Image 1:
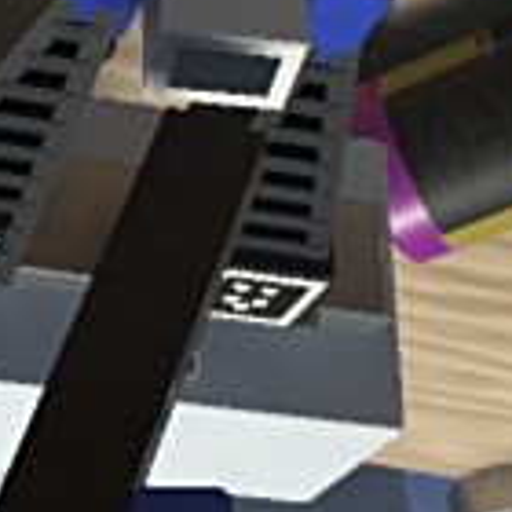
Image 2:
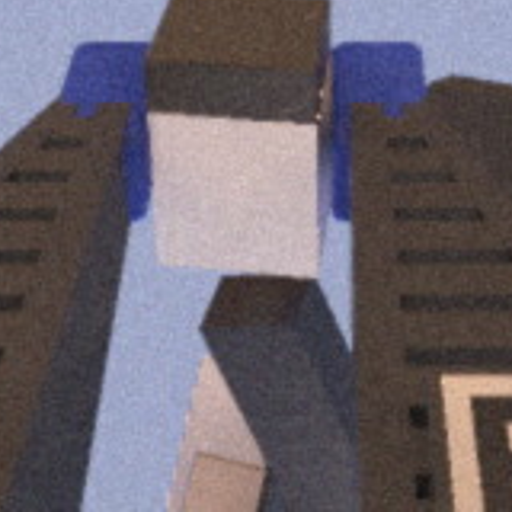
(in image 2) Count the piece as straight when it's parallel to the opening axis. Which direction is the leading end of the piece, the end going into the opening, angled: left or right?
left
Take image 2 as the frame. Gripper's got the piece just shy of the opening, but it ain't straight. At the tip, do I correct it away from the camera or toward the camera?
Toward
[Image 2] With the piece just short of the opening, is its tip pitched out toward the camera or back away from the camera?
Back away from the camera
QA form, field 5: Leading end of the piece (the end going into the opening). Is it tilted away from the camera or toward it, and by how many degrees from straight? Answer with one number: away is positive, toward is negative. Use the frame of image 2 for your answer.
3.9°
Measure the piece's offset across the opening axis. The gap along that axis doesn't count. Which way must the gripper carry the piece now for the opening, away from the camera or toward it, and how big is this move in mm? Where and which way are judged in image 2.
Away from the camera, 1.5 mm.
